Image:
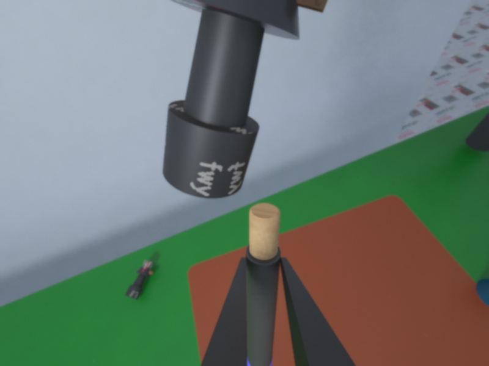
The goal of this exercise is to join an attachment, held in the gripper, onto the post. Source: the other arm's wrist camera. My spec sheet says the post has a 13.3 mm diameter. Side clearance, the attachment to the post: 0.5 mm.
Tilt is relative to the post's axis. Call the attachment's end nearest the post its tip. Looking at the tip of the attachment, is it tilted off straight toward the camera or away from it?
Away

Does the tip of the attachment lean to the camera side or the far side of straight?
It leans to the far side, by 4°.

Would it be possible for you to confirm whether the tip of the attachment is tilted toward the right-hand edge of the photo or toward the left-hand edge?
It is tilted toward the left-hand edge.

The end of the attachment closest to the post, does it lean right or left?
It leans left.

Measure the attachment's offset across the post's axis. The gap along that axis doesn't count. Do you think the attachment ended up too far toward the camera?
Yes
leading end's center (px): (204, 175)
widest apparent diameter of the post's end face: 27 px
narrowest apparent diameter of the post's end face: 15 px
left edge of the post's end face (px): (251, 210)
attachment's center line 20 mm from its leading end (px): (216, 113)
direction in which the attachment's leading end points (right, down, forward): [-0.25, 0.83, 0.50]
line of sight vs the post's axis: 55 degrees

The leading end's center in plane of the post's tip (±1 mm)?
no
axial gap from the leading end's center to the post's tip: 25 mm
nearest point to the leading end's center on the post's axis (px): (266, 155)
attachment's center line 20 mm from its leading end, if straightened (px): (197, 109)
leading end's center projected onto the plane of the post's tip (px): (210, 236)
